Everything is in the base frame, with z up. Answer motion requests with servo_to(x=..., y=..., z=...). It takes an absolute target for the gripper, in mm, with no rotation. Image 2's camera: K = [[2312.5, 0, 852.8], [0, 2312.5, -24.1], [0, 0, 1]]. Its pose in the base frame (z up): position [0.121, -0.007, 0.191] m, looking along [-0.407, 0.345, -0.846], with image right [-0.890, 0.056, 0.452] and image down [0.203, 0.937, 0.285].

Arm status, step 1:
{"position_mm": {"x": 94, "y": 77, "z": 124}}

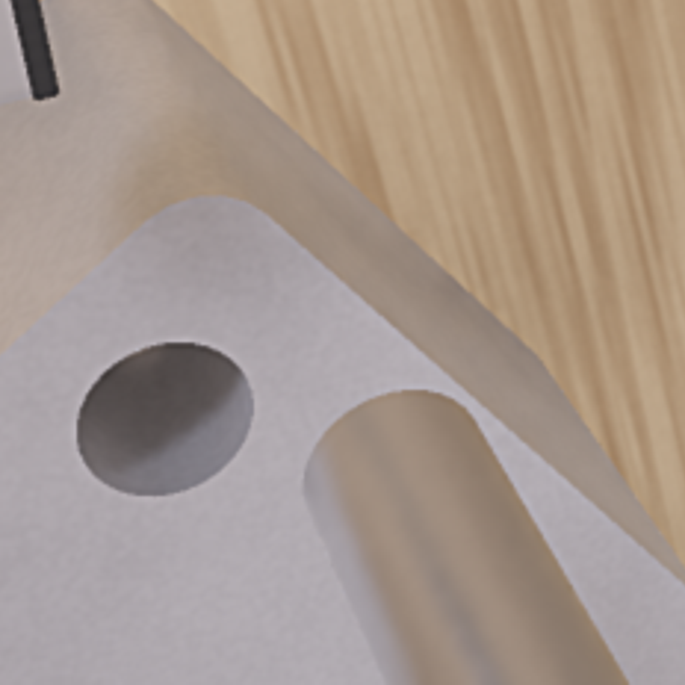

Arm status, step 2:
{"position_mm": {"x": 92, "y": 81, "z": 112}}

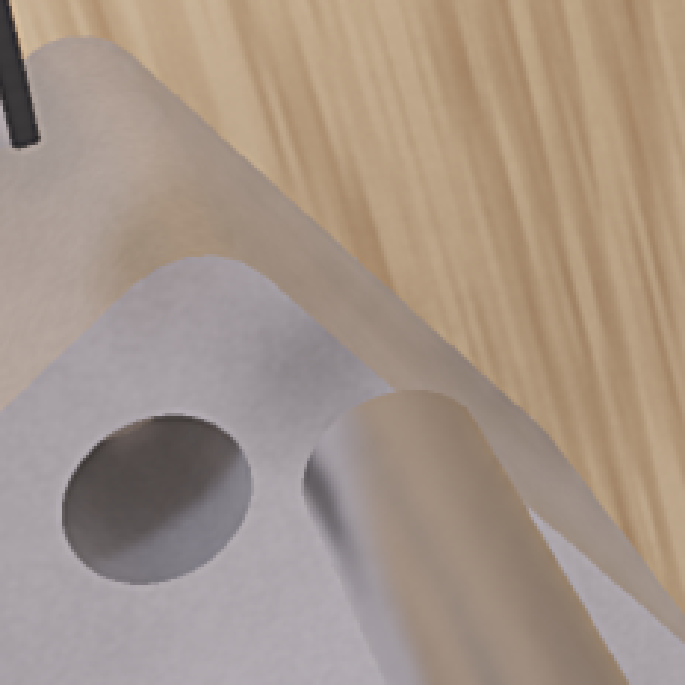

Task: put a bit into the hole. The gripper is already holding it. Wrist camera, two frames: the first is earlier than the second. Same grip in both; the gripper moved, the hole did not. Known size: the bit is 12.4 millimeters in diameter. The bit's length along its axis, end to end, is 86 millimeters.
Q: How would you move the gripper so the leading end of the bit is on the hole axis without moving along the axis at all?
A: servo_to(x=106, y=83, z=112)
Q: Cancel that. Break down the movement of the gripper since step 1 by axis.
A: {"x": -2, "y": 4, "z": -12}
